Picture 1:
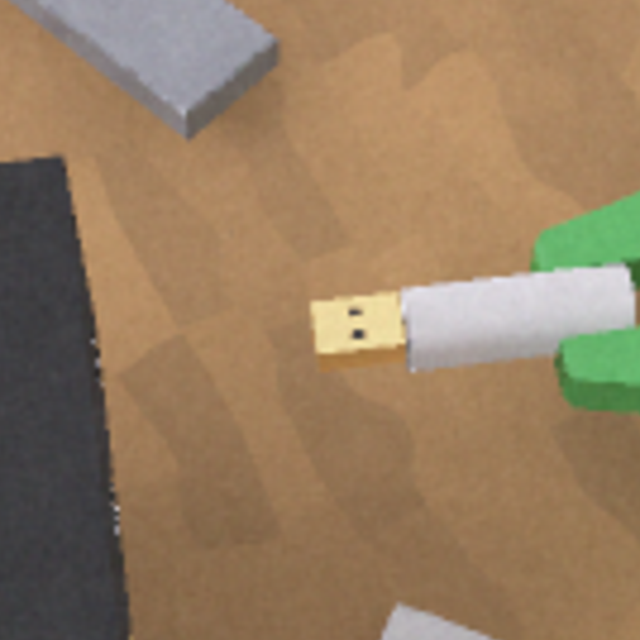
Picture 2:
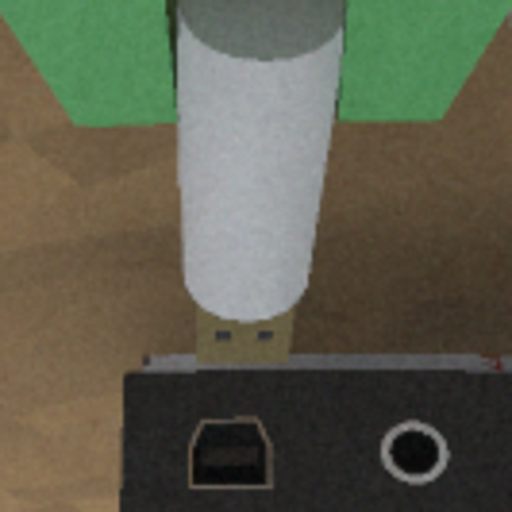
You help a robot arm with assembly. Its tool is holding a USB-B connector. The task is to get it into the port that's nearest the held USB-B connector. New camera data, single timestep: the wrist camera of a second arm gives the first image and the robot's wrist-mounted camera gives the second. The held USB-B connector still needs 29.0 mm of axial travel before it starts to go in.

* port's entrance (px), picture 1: (97, 363)
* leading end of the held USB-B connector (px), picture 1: (314, 341)
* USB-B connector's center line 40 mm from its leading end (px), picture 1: (607, 306)
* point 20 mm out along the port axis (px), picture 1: (246, 343)
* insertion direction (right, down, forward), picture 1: [-0.99, 0.13, -0.11]
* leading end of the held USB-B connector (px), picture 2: (241, 329)
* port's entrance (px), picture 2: (230, 453)
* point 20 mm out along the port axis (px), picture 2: (226, 369)
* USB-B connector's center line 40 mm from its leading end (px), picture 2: (260, 21)
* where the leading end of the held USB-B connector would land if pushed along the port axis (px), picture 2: (244, 459)
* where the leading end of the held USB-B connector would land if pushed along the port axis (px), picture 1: (98, 371)
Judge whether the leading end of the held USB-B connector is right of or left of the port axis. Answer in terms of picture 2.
right
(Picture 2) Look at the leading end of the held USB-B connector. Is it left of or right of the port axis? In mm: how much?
right, 1.6 mm
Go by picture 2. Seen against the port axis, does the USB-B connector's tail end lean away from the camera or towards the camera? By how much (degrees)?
towards, 2°
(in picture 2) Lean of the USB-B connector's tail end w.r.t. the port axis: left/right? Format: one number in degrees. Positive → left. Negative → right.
-2
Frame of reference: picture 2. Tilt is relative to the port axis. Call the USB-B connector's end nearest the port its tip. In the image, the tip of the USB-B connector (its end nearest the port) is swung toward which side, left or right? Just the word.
left
